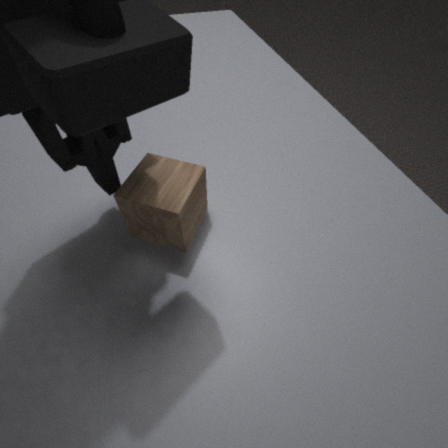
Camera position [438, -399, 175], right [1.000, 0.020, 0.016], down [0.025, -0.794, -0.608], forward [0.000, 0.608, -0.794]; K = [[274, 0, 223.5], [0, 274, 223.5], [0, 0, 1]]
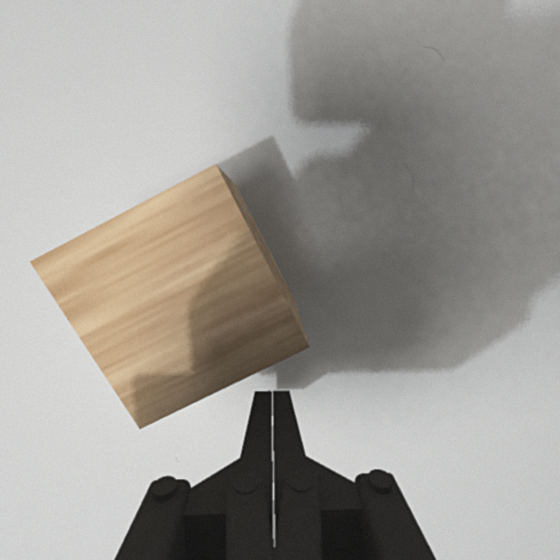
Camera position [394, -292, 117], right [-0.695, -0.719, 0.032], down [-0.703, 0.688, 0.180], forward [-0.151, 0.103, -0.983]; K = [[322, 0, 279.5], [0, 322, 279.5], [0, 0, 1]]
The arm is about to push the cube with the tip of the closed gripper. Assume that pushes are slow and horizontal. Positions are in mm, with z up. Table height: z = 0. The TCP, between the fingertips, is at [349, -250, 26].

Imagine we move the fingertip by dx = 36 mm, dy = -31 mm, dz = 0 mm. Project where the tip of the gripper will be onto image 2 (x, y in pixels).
[263, 272]

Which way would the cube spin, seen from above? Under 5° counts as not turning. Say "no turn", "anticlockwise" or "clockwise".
anticlockwise

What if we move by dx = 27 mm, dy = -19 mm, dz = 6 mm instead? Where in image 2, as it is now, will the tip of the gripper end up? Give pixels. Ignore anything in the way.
[253, 328]

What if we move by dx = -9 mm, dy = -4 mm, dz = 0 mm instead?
[300, 431]

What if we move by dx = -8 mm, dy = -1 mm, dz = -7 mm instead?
[291, 422]

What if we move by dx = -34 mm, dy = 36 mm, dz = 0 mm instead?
[265, 553]

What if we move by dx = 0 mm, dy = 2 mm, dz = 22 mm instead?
[268, 480]
